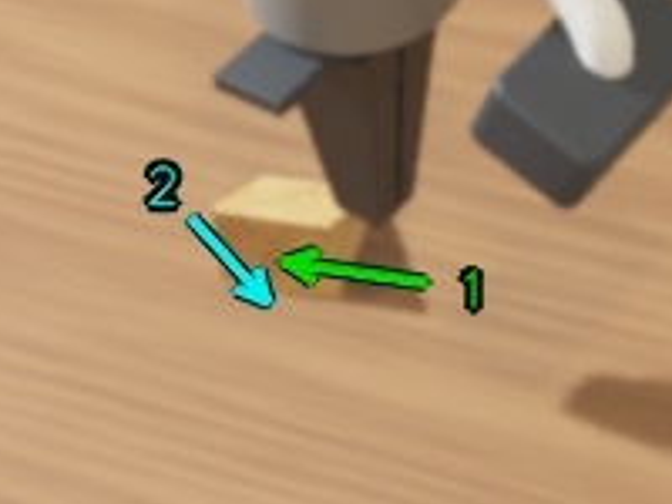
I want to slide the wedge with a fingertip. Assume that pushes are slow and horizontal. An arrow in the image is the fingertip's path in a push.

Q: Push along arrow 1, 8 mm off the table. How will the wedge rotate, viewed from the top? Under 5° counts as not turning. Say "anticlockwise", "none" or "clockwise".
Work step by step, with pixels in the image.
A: The push goes from (424, 282) to (286, 262).
In the image, it goes mostly left.
The center of mass is at (292, 228). Projected to the push's height, it's at (293, 234).
The push's line passes below the center of mass.
Pushing left, below the center of mass, turns it clockwise.
Answer: clockwise
